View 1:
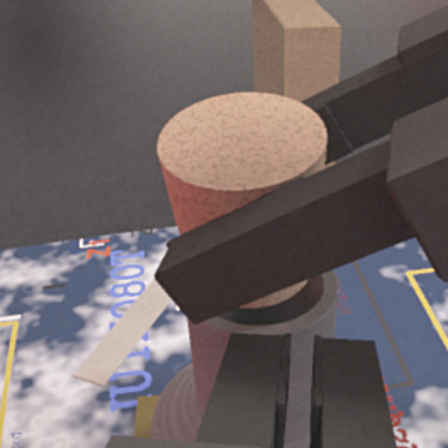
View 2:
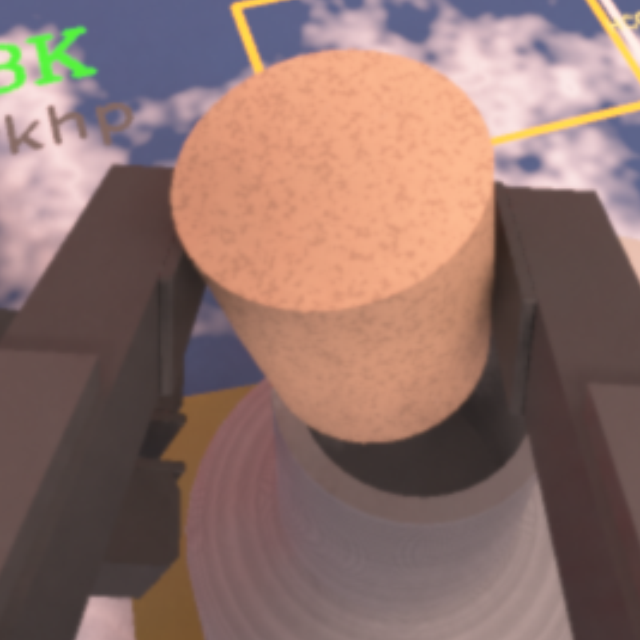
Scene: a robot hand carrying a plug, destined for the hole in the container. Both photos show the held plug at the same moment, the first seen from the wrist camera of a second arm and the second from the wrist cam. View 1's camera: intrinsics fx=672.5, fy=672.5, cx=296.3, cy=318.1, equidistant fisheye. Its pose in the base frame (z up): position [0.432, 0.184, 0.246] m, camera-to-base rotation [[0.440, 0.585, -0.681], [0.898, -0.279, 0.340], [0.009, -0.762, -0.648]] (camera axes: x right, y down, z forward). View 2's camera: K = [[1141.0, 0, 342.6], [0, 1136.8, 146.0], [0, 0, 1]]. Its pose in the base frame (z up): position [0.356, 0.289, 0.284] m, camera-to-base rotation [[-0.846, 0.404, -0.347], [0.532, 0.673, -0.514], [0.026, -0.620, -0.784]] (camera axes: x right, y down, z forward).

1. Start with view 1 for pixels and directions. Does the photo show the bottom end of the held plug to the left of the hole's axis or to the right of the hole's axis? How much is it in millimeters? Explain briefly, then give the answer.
Lower end at (252, 261), hole at (260, 283)
Gap along the axis ≈ 11.1 mm
Pushed straight in, it lands at (253, 298)
Its miss has a component of 7.1 px left
Scale that way ≈ 4.0 px/mm
Offset = 7.1 / 4.0 = 1.8 mm
So: 1.8 mm left
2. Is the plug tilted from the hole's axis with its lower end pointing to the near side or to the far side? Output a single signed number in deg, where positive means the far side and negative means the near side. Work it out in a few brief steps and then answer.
If it were straight, the plug would be seen about 55° from end-on
It's seen about 44° from end-on
Its top leans 55 - 44 = 11° to the near side, so its lower end points to the far side
So: +11
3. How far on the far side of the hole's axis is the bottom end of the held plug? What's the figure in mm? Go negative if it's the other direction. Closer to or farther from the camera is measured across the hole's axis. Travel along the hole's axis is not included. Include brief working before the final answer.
View 1: lower end at (252, 261), hole at (260, 283)
View 2: lower end at (376, 336), hole at (416, 381)
Let g be the gap along the axis, d the offset away from view 1's camera, and s the offset to the right in view 1
s ≈ -1.8 mm
In view 1 it looks 5.3 mm out along the axis: 0.79 g + 0.61 d = 5.3
In view 2 it looks -6.0 mm across the axis (right is positive): 0.93 d + 0.36 s = -6.0
Solving: g = 11.2 mm, d = -5.8 mm
So: -5.8
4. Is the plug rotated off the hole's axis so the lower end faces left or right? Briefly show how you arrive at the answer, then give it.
Lower end at (252, 261)
30 mm back along its center line: (243, 160)
If it were straight, that would be at (248, 146)
The difference has a component of 5.0 px left
At about 4.79 px/mm, that's 5.0 / 4.79 = 1.0 mm
Its top leans asin(1.0 / 30) = 2° that way, so its lower end points right
So: Right
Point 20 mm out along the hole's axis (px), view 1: (258, 216)
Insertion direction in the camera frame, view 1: [-0.01, 0.76, 0.65]
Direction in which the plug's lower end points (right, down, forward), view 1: [0.01, 0.63, 0.77]
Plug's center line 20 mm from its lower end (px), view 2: (353, 252)
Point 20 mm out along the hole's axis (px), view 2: (428, 307)
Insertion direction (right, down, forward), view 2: [-0.03, 0.62, 0.78]
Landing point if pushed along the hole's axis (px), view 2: (372, 376)
